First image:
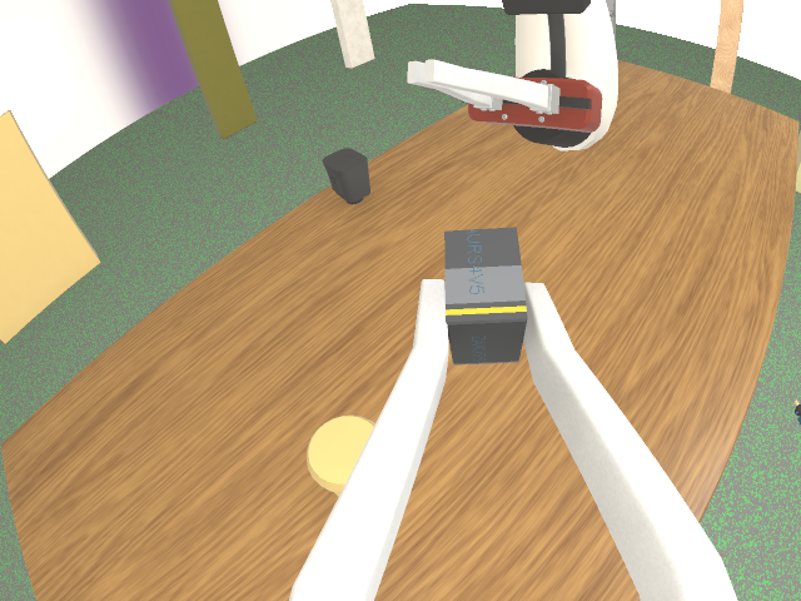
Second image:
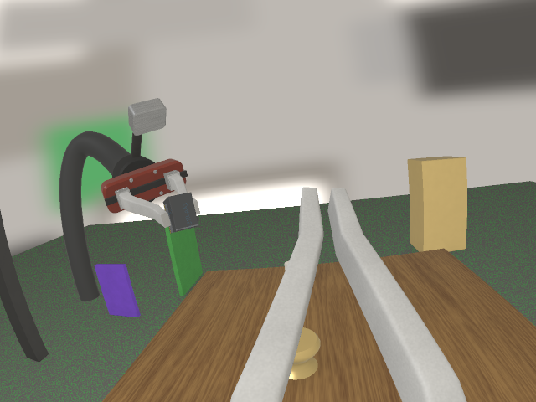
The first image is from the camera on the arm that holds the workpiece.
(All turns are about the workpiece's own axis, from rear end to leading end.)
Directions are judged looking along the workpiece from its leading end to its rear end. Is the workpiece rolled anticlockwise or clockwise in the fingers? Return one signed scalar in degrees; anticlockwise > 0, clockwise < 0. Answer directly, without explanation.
-9.2
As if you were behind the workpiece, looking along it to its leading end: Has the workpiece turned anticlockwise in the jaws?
Yes
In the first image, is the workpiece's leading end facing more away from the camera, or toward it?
Away
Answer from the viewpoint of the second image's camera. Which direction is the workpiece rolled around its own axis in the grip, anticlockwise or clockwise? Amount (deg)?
9.2° clockwise
